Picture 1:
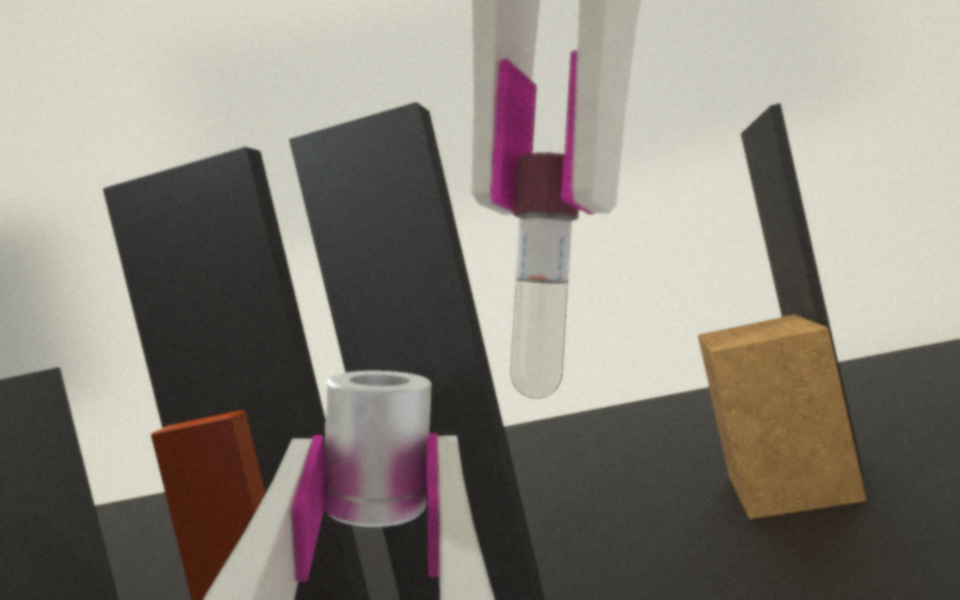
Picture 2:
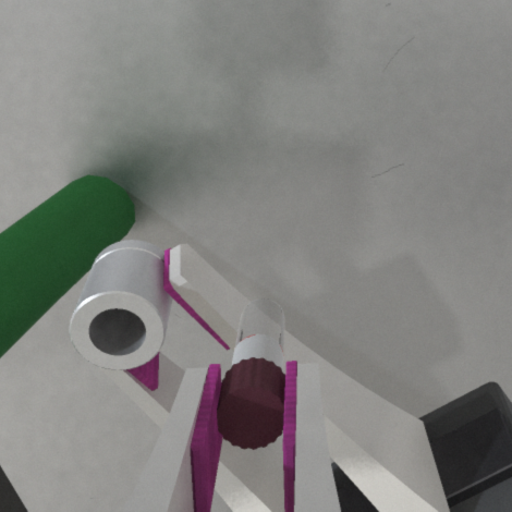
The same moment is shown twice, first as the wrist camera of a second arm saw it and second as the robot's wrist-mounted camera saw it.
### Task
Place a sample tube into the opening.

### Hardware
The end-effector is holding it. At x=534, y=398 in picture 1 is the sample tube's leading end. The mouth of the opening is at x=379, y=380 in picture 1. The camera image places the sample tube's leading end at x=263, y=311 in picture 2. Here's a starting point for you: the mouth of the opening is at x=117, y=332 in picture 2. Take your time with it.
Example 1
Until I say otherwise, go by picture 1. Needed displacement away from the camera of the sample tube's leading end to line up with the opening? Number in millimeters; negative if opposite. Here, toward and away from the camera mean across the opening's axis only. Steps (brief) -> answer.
Picture 1: leading end at x=534, y=398, opening at x=379, y=380
Picture 2: leading end at x=263, y=311, opening at x=117, y=332
Let g be the gap along the axis, d the offset away from picture 1's camera, and s the offset to the right in picture 1
s ≈ 29.2 mm
In picture 1 it looks -2.6 mm out along the axis: 0.98 g + 0.19 d - 0.02 s = -2.6
In picture 2 it looks 28.5 mm across the axis (right is positive): -0.74 d + 0.67 s = 28.5
Solving: g = 0.3 mm, d = -12.1 mm
So: 12.1
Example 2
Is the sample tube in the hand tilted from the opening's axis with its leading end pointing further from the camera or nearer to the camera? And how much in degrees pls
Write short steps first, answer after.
If it were straight, the sample tube would be seen about 78° from end-on
It's seen about 86° from end-on
Its rear end leans 86 - 78 = 8° further from the camera, so its leading end points nearer to the camera
So: nearer, 8°
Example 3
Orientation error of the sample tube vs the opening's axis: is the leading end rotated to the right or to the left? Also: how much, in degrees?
left, 1°
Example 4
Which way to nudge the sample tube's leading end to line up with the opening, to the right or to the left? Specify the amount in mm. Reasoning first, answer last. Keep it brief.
Leading end at x=534, y=398, opening at x=379, y=380
Gap along the axis ≈ 0.2 mm
Pushed straight in, it lands at x=534, y=399
Its miss has a component of 155.5 px to the right
Scale that way ≈ 5.33 px/mm
Offset = 155.5 / 5.33 = 29.2 mm
So: left, 29.2 mm
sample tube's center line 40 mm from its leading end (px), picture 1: x=548, y=179
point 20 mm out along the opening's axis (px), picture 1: x=383, y=277
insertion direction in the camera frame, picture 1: [-0.05, 1.00, 0.08]
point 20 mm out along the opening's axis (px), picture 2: x=100, y=388
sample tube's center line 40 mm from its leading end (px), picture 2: x=252, y=407
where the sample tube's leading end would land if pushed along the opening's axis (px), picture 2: x=263, y=311
